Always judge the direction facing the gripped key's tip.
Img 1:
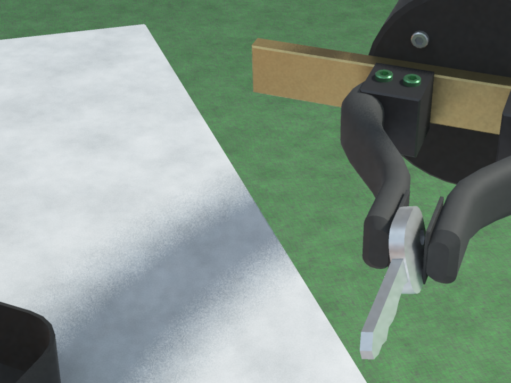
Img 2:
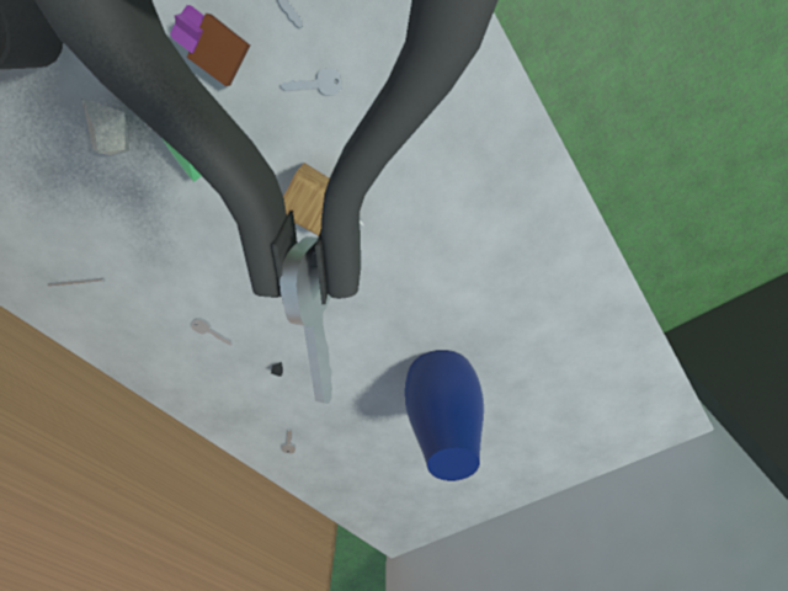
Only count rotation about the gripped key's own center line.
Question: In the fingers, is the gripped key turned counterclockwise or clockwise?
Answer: counterclockwise
